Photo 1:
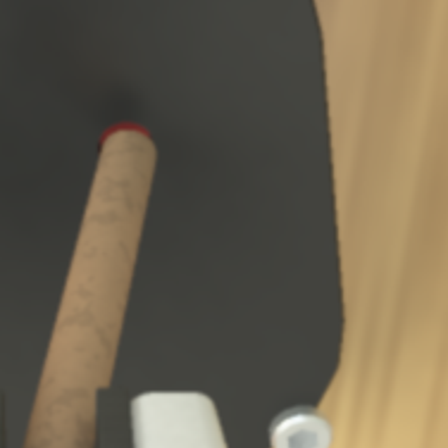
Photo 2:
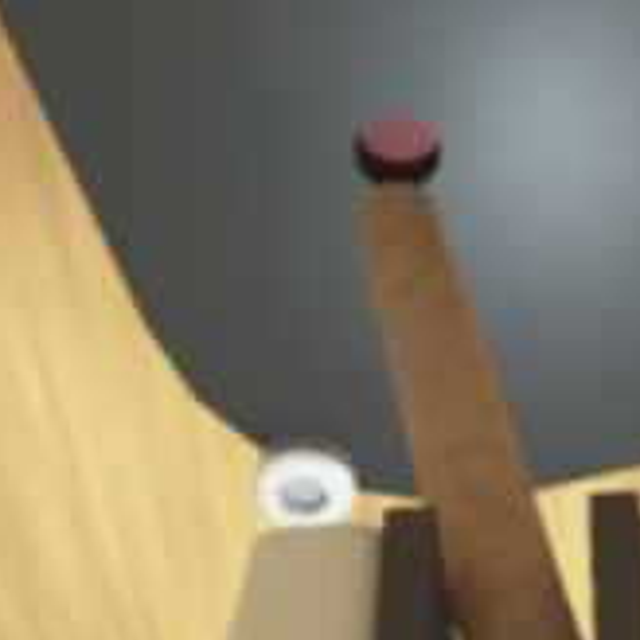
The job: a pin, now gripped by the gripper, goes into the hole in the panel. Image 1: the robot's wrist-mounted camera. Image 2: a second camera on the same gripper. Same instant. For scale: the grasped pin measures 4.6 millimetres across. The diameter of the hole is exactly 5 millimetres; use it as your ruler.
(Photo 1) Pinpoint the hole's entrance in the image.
(125, 148)
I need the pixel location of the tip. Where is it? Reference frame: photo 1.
(129, 154)
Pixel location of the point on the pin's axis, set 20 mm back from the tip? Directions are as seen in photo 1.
(95, 297)
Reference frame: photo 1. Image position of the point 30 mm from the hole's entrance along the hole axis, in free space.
(148, 346)
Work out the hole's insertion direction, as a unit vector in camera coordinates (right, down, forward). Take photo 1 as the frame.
[0.01, -0.59, 0.81]
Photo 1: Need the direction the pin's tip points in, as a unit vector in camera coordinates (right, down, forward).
[0.19, -0.64, 0.74]
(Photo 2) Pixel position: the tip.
(397, 222)
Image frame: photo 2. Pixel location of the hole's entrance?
(397, 153)
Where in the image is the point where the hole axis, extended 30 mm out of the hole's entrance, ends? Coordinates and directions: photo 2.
(366, 482)
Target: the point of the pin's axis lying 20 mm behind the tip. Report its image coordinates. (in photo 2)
(450, 402)
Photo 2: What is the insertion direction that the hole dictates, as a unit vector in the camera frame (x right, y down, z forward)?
[0.01, -0.59, 0.81]
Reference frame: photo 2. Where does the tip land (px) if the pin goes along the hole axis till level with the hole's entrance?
(400, 181)
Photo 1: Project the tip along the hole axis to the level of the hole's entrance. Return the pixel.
(126, 130)
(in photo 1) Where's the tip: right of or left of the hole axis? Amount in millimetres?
0.3 mm right
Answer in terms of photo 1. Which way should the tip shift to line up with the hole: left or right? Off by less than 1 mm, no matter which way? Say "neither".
neither
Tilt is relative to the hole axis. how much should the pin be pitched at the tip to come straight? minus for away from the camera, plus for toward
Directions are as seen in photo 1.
-3°
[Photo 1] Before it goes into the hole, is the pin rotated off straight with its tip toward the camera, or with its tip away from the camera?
It's rotated with its tip toward the camera.
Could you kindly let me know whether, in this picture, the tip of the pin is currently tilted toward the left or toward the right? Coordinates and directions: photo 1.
The tip is tilted toward the right.
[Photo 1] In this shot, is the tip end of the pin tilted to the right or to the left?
It's tilted to the right.
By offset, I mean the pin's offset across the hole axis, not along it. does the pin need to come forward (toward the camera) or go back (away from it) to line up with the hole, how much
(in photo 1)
back, 1.7 mm
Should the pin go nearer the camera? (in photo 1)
No
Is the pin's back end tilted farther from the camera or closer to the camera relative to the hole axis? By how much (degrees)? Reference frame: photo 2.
7 degrees closer
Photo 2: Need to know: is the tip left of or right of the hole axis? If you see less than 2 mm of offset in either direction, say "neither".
neither
